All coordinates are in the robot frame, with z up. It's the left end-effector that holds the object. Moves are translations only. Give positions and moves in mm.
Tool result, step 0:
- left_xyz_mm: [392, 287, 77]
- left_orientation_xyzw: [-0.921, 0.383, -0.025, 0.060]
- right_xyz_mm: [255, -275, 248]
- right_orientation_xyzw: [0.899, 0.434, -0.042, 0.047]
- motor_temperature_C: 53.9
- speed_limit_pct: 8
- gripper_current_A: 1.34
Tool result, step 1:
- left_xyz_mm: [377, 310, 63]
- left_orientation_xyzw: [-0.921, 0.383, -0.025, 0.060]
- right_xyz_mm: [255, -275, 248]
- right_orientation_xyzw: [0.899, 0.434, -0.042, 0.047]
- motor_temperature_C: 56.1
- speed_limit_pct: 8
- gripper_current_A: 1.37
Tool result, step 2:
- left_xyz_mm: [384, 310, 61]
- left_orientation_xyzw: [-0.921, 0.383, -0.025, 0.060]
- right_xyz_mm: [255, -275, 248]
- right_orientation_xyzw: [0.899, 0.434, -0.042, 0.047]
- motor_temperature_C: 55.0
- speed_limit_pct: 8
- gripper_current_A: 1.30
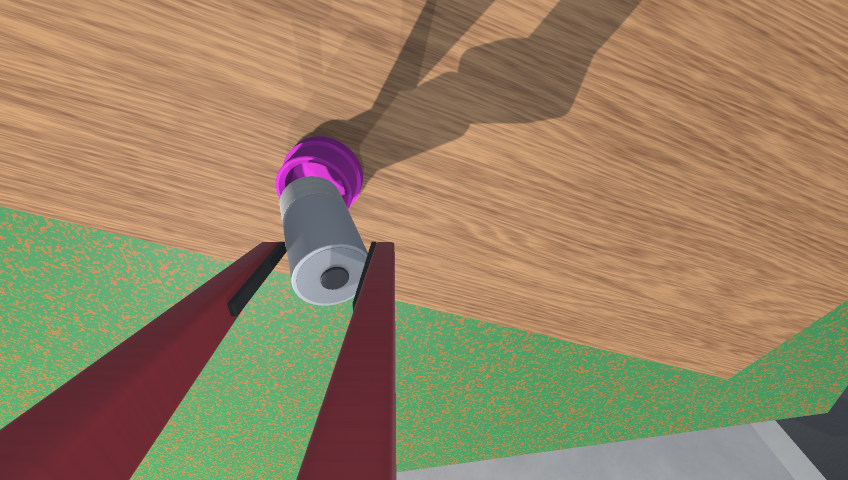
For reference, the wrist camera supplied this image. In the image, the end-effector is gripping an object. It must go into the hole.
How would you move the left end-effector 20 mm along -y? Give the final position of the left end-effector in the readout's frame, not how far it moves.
[384, 290, 61]
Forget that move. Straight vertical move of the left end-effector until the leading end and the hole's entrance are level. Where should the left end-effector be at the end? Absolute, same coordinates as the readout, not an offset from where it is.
[384, 310, 53]
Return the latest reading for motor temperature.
55.0 C
